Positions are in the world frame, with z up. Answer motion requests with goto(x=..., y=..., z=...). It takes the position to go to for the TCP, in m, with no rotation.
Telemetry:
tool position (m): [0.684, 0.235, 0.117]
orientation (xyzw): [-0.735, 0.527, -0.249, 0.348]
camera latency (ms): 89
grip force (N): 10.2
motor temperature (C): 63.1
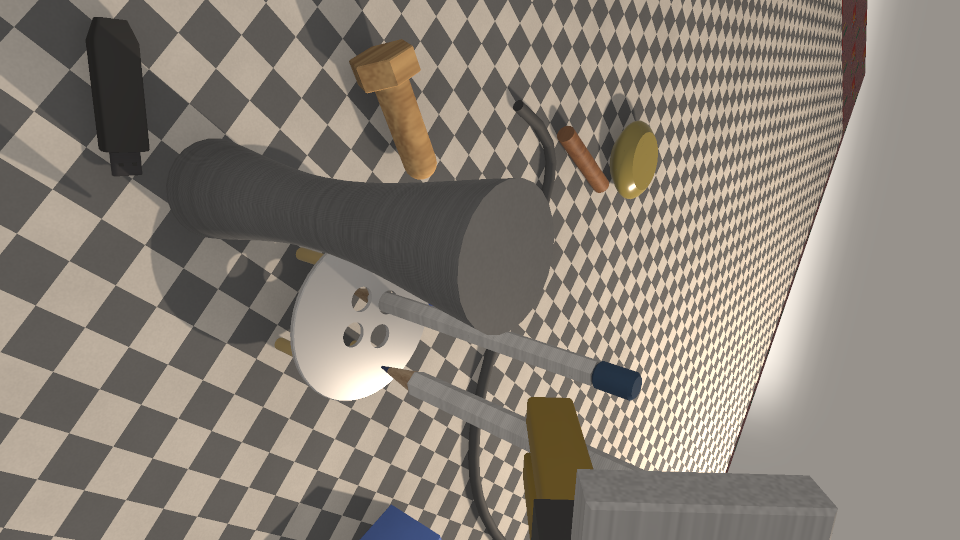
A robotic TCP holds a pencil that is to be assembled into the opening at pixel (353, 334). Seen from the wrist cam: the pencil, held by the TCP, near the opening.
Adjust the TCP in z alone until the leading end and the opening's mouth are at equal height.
goto(x=0.684, y=0.235, z=0.093)
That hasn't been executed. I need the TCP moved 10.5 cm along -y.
goto(x=0.684, y=0.130, z=0.117)
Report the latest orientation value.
[-0.735, 0.527, -0.249, 0.348]
